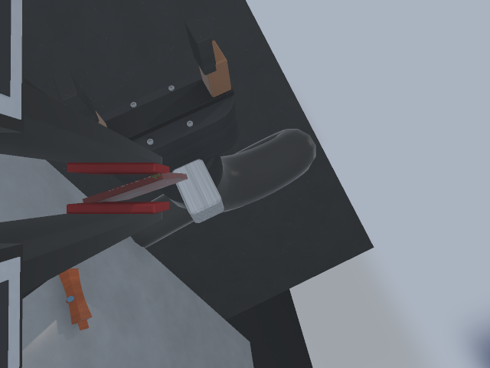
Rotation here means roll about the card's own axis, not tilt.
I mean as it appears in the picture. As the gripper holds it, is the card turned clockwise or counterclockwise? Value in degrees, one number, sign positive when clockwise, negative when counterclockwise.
-18.6

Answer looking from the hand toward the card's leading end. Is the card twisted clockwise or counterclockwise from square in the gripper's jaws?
counterclockwise

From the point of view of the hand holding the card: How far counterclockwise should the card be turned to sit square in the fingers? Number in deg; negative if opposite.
-18.6
